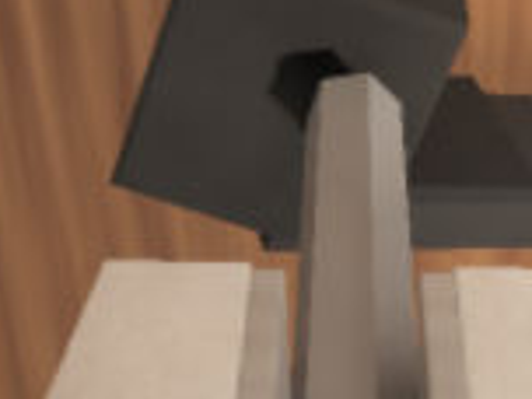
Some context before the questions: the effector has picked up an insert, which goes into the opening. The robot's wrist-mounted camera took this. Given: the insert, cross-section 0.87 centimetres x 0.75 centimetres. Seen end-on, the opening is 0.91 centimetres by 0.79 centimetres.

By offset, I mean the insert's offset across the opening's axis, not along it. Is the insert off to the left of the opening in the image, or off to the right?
It's off to the right.
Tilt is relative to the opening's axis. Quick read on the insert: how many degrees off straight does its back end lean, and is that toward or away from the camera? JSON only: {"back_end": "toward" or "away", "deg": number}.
{"back_end": "toward", "deg": 3}
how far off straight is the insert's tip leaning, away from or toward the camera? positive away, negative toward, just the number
+3°
